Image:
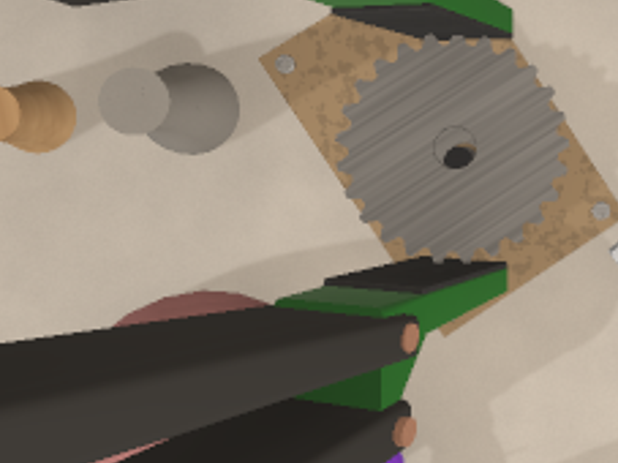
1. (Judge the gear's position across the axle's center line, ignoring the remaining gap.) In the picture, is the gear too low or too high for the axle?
It's too high in the picture.
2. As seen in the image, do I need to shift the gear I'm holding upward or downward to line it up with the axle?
downward
